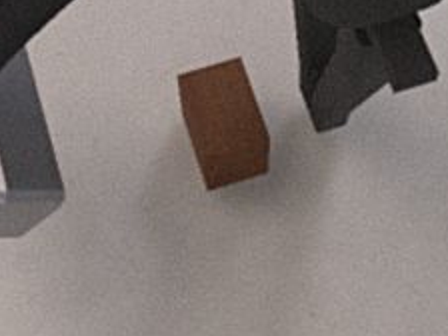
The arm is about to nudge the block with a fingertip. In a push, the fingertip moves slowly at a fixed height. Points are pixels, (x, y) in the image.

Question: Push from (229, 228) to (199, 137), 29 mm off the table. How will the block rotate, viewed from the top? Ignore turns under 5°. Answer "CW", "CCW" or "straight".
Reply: CW
